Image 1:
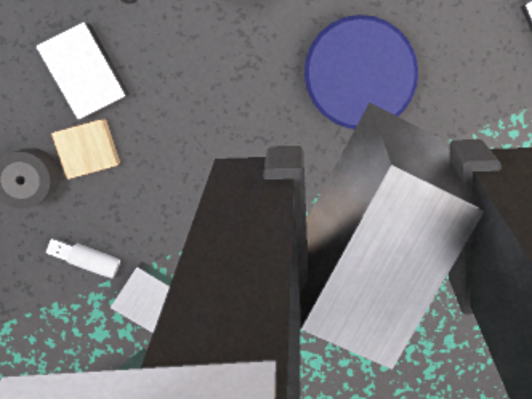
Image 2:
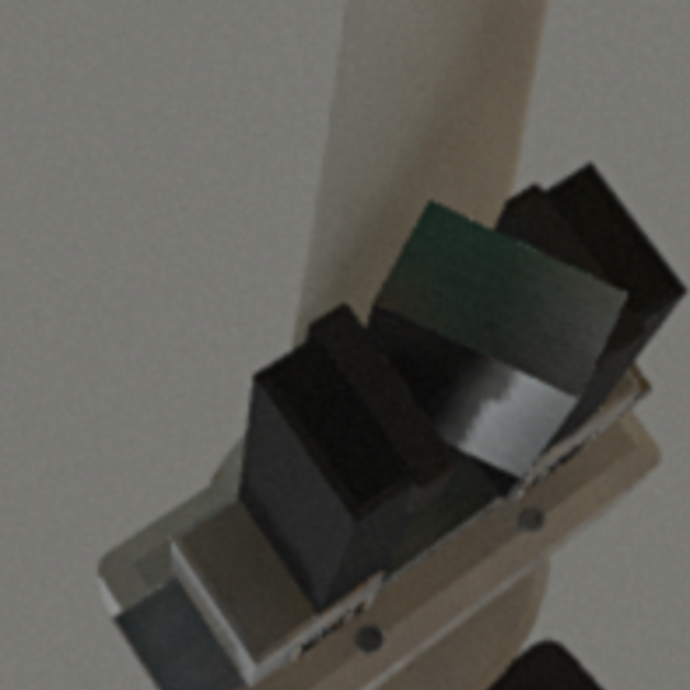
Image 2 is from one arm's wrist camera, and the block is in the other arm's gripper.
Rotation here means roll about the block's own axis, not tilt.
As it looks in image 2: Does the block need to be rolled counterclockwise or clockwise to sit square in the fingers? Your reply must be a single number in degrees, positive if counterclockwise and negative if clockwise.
-29
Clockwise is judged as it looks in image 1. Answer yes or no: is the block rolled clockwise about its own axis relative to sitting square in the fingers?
Yes
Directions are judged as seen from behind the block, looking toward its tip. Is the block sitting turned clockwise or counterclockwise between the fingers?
Clockwise
